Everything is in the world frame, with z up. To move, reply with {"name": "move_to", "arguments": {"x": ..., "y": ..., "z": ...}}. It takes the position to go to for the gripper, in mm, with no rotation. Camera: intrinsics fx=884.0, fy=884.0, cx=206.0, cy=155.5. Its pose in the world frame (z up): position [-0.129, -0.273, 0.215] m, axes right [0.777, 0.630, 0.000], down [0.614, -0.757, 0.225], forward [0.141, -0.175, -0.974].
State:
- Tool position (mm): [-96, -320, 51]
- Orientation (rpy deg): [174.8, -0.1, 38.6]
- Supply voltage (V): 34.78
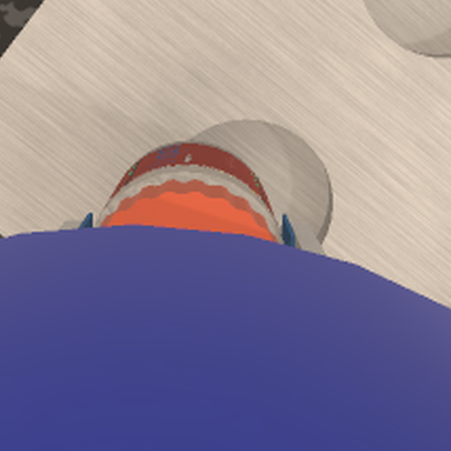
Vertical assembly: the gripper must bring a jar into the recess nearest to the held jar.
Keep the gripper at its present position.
{"name": "move_to", "arguments": {"x": -96, "y": -320, "z": 51}}
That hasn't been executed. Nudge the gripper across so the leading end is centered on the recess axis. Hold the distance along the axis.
{"name": "move_to", "arguments": {"x": -88, "y": -310, "z": 51}}
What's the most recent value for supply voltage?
34.78 V
